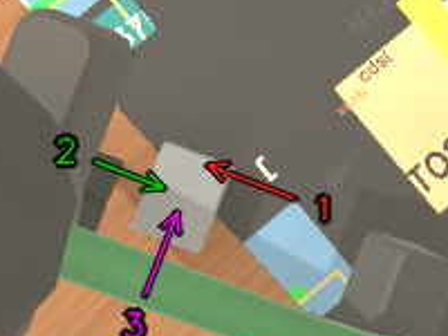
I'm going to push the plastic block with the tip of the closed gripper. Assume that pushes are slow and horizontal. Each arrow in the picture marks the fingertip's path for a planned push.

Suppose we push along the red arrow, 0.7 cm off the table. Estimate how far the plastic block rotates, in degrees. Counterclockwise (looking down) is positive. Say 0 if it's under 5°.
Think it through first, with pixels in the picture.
The push goes from [294, 198] to [208, 165].
In the picture, it goes mostly left.
The center of mass is at [183, 196].
The push's line passes above the center of mass.
Pushing left, above the center of mass, turns it counterclockwise.
Answer: 26
